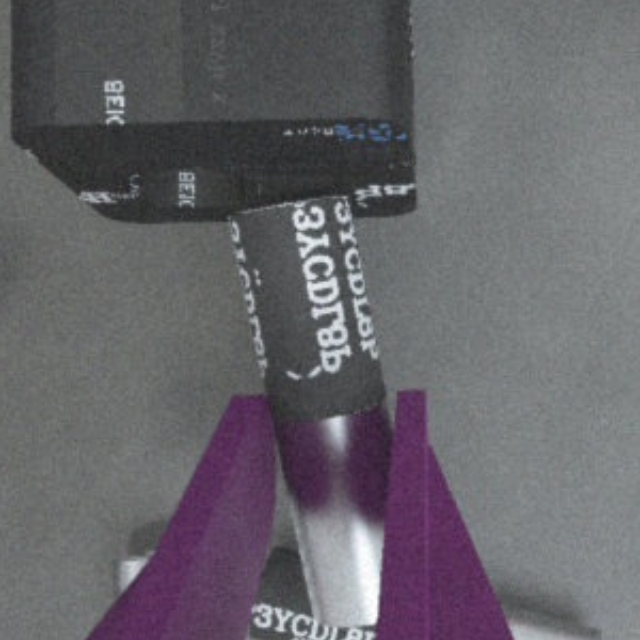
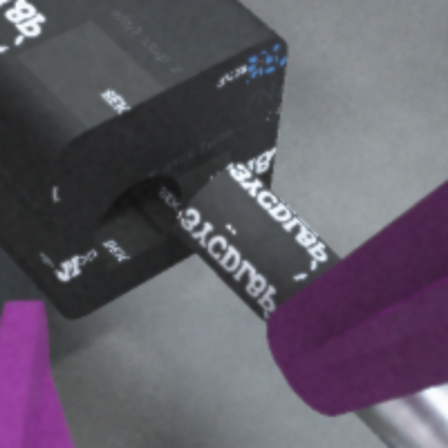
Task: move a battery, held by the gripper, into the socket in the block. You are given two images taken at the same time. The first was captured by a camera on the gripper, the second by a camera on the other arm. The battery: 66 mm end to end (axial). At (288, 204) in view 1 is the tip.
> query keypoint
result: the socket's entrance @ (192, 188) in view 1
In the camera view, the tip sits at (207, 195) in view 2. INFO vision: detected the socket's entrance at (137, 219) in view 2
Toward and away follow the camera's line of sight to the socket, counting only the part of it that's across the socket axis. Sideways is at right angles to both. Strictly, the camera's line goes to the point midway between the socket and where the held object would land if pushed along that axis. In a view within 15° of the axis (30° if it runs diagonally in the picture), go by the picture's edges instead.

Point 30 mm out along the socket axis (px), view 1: (195, 387)
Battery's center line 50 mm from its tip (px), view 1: (352, 518)
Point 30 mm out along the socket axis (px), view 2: (240, 323)
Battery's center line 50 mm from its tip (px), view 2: (397, 385)
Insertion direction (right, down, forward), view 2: [-0.61, -0.65, 0.45]
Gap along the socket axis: 3 mm
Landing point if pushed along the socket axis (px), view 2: (198, 187)
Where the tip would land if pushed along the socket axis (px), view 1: (287, 186)
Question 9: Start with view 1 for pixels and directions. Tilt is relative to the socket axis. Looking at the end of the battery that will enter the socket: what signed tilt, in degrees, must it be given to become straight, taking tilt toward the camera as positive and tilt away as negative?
-14°
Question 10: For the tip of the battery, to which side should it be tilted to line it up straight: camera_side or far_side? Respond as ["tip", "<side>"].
["tip", "far_side"]
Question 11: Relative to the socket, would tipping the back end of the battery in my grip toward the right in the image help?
No
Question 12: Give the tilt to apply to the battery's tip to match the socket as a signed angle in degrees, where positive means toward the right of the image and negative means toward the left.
+11°
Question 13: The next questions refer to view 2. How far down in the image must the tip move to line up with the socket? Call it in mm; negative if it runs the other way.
12
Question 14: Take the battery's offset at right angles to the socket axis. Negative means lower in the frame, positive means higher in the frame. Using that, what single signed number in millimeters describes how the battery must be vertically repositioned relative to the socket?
-12 mm
